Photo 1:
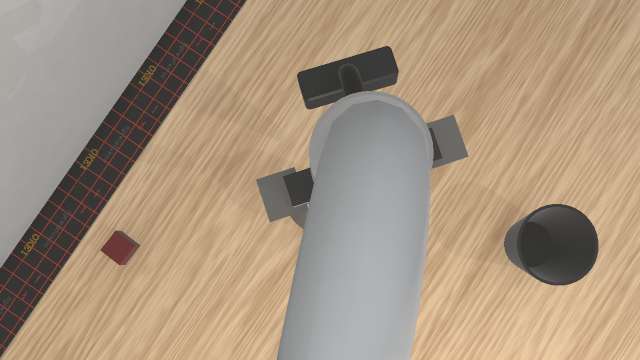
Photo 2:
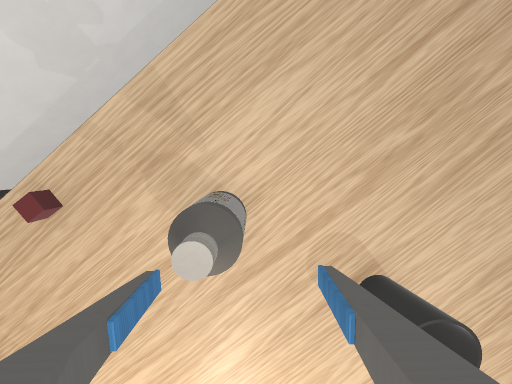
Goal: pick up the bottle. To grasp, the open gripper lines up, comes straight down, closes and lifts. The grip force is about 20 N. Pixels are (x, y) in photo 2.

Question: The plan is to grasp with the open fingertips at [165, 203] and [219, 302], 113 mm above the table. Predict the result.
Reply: It's held firmly, and lifts cleanly.
